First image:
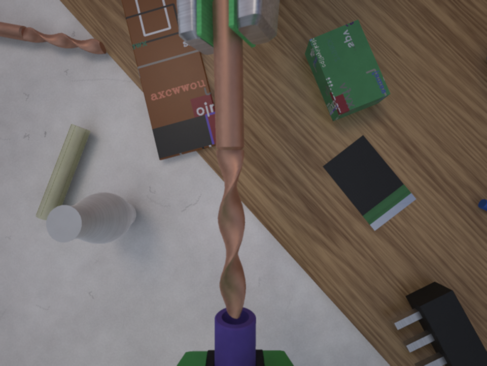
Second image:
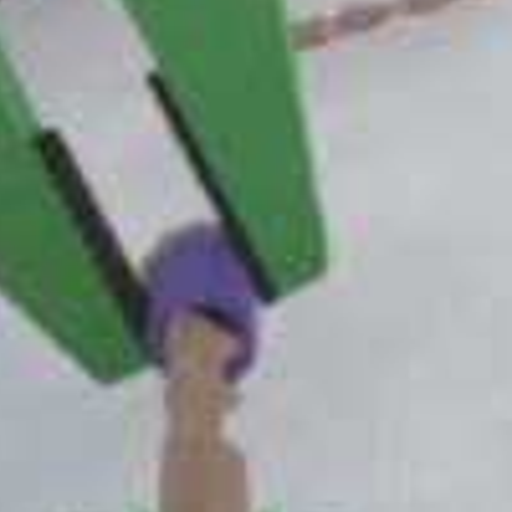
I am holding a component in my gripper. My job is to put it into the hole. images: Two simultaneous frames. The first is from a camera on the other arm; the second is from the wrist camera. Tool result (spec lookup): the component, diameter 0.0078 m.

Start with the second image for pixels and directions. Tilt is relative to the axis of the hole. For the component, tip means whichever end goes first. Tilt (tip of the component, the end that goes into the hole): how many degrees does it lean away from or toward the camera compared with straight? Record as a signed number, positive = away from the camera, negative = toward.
2°

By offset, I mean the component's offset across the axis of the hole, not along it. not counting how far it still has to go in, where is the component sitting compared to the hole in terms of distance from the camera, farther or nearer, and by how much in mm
nearer, 1.4 mm

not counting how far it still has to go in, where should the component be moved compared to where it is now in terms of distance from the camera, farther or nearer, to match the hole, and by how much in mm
farther, 1.4 mm

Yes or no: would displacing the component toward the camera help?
No
